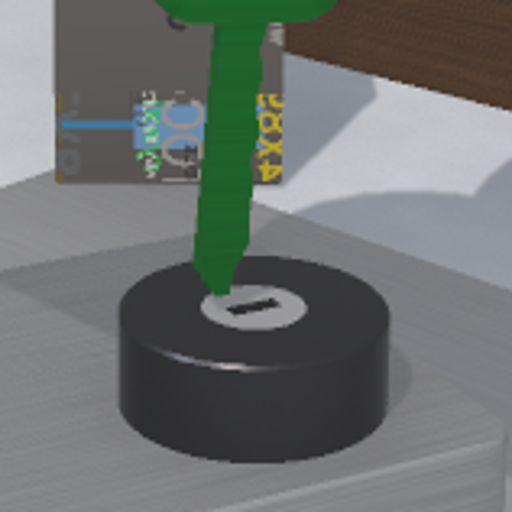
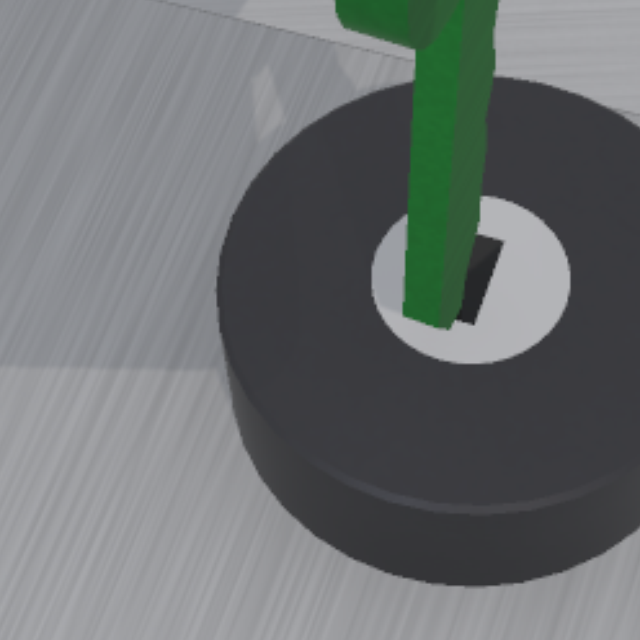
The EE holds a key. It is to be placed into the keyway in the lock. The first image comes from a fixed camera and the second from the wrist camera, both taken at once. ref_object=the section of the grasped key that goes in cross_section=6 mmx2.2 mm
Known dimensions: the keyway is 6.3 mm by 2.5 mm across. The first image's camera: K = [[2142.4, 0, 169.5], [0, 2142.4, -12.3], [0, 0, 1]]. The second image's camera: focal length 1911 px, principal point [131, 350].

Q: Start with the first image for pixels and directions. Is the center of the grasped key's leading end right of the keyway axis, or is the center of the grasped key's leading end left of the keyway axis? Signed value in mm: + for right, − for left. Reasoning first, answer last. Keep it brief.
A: Bottom at [218, 292], keyway at [253, 307]
Gap along the axis ≈ 2.4 mm
Pushed straight in, it lands at [218, 311]
Its miss has a component of 35.6 px left
Scale that way ≈ 8.76 px/mm
Offset = 35.6 / 8.76 = 4.1 mm
=> -4.1
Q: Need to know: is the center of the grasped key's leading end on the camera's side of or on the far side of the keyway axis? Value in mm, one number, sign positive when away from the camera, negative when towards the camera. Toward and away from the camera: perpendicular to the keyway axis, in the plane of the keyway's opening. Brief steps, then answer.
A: The first image: bottom at [218, 292], keyway at [253, 307]
The second image: bottom at [438, 312], keyway at [470, 277]
Let g be the gap along the axis, d the offset away from the first image's camera, and s the offset to the right in the first image
s ≈ -4.1 mm
In the first image it looks 1.6 mm out along the axis: 0.91 g + 0.41 d = 1.6
In the second image it looks -1.7 mm across the axis (right is positive): -0.74 d + 0.68 s = -1.7
Solving: g = 2.4 mm, d = -1.5 mm
=> -1.5
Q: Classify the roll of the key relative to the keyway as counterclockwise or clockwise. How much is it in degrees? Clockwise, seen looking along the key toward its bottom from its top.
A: Clockwise, 5°
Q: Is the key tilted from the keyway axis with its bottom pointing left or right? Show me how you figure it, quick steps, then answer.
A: Bottom at [218, 292]
30 mm back along its center line: [241, 38]
If it were straight, that would be at [220, 39]
The difference has a component of 21.1 px right
At about 9.08 px/mm, that's 21.1 / 9.08 = 2.3 mm
Its top leans asin(2.3 / 30) = 4° that way, so its bottom points left
=> Left
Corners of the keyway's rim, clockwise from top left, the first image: [224, 308], [272, 298], [283, 306], [234, 316]
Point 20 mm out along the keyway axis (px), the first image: [255, 142]
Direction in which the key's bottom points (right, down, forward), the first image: [-0.08, 0.97, 0.24]
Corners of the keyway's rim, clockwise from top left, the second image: [465, 230], [504, 241], [474, 325], [434, 314]
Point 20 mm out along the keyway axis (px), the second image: [480, 81]
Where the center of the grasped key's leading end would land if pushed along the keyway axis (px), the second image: [437, 331]
